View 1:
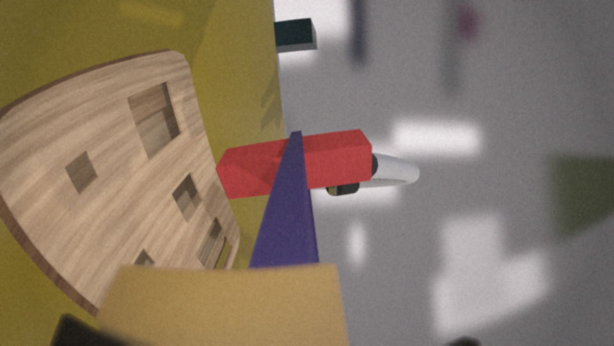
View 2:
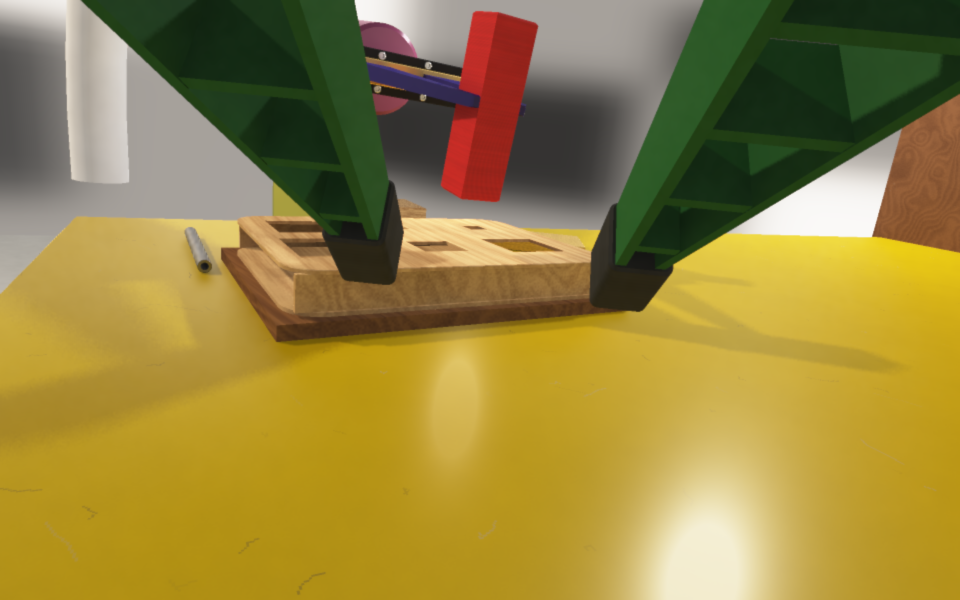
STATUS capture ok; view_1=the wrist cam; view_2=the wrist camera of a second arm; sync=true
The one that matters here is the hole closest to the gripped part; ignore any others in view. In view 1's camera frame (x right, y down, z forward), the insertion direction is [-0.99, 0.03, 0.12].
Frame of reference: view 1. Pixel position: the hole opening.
(188,197)
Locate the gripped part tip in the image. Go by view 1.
(225,173)
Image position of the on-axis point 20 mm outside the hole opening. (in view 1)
(211,197)
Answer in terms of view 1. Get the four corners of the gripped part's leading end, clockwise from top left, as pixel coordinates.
(225,151), (234,178), (226,197), (215,168)
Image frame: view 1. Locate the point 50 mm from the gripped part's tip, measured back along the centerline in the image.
(300,162)
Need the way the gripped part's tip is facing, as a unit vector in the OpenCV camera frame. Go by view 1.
[-0.99, 0.14, 0.03]
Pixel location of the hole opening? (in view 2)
(436,246)
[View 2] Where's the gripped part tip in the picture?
(469,195)
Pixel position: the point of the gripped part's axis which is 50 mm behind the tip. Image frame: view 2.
(488,103)
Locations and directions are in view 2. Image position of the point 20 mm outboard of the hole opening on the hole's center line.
(439,211)
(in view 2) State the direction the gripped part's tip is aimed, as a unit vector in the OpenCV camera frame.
[-0.20, 0.91, 0.35]
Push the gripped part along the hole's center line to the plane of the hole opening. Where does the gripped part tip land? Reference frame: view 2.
(464,249)
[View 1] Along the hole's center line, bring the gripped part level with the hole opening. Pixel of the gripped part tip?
(189,174)
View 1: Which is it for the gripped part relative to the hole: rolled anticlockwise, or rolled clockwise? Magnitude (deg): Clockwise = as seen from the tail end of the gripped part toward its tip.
0°
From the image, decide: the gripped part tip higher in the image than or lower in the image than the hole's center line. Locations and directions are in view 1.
Higher
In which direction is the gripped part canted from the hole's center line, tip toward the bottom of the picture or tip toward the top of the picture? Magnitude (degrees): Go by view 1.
Down, 7°
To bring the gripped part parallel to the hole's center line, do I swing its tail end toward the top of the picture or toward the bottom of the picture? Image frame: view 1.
Down
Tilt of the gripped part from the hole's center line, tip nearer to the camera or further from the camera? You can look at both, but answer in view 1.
Nearer
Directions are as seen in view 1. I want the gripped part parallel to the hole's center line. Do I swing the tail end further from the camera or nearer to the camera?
Nearer
